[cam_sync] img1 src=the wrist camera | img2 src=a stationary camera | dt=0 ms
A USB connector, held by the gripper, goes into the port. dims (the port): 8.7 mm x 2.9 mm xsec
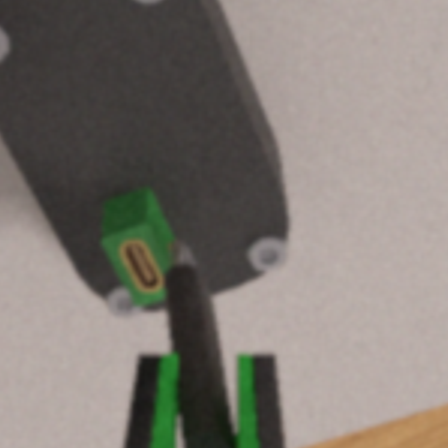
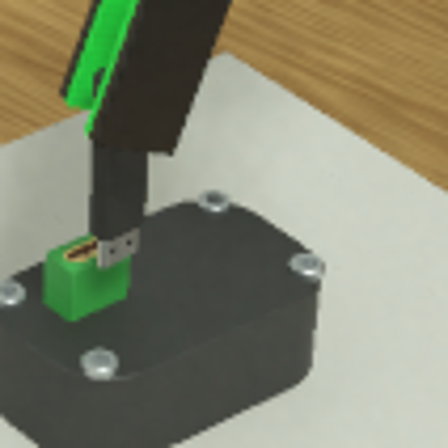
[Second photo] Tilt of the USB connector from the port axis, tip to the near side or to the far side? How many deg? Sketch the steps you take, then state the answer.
If it were straight, the USB connector would be seen about 55° from end-on
It's seen about 50° from end-on
Its rear end leans 55 - 50 = 5° to the near side, so its tip points to the far side
Final answer: far side, 5 deg
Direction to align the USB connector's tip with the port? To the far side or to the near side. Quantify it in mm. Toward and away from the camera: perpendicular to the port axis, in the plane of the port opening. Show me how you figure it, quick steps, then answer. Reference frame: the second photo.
The second photo: tip at [116, 257], port at [88, 250]
The first photo: tip at [184, 259], port at [141, 266]
Let g be the gap along the axis, d the offset away from the second photo's camera, and s the offset to the right in the second photo
s ≈ 4.8 mm
In the second photo it looks -0.9 mm out along the axis: 0.82 g + 0.57 d = -0.9
In the first photo it looks 6.1 mm across the axis (right is positive): -0.95 d + 0.32 s = 6.1
Solving: g = 2.2 mm, d = -4.8 mm
Final answer: far side, 4.8 mm
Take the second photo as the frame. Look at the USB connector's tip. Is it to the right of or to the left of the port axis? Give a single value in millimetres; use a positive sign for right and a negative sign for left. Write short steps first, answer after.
Tip at [116, 257], port at [88, 250]
Gap along the axis ≈ 2.3 mm
Pushed straight in, it lands at [115, 268]
Its miss has a component of 28.3 px right
Scale that way ≈ 5.85 px/mm
Offset = 28.3 / 5.85 = 4.8 mm
Final answer: 4.8
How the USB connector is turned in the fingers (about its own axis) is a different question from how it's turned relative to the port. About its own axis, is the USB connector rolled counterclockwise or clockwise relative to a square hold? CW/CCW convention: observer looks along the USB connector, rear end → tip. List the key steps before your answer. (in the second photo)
Across its tip, its midline runs from [97, 267] to [134, 247]
Square in the fingers, that would run from [93, 262] to [139, 252]
So it's rolled about 20° counterclockwise
Final answer: counterclockwise
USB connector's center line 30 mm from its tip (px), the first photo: [203, 402]
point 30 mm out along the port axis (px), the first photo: [137, 397]
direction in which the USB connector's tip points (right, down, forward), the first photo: [-0.11, -0.65, 0.75]
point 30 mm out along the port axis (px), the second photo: [98, 104]
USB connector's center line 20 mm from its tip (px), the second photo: [119, 166]
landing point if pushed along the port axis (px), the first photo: [183, 250]
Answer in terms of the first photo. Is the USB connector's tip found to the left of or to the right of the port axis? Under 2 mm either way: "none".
right
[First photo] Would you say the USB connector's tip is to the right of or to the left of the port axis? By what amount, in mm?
right, 6.2 mm
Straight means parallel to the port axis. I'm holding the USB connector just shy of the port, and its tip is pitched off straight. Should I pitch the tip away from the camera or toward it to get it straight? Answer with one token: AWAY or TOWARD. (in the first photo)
AWAY
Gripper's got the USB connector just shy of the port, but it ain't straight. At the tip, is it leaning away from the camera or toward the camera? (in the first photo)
Toward
